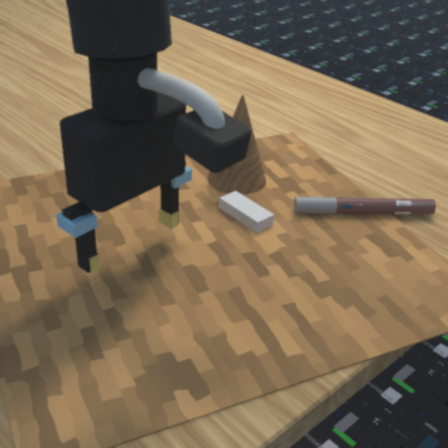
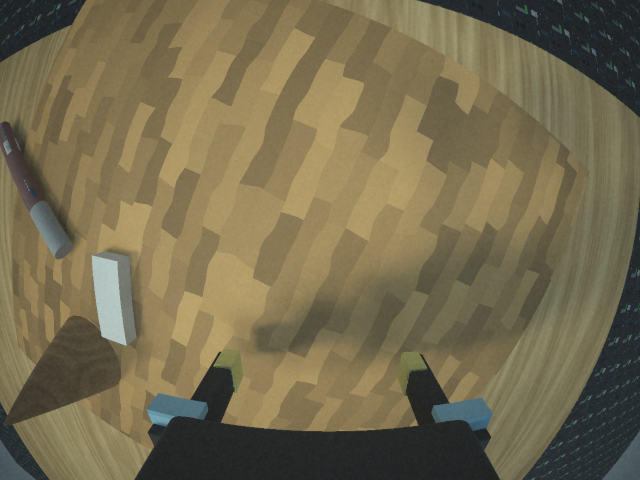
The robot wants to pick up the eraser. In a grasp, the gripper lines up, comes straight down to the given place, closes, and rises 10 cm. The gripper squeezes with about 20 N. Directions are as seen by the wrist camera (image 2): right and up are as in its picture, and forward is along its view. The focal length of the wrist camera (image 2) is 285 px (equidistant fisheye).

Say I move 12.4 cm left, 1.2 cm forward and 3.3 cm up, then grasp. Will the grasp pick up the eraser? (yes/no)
yes

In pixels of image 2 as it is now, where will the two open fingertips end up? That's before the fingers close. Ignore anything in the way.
(78, 283) and (168, 294)

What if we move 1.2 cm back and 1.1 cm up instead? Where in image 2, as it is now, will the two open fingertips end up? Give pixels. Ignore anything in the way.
(233, 353) and (407, 355)

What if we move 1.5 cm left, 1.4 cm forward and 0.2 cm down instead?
(222, 354) and (365, 360)

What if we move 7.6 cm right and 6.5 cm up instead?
(398, 235) and (527, 237)

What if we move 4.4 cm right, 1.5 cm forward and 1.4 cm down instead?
(328, 378) and (459, 369)
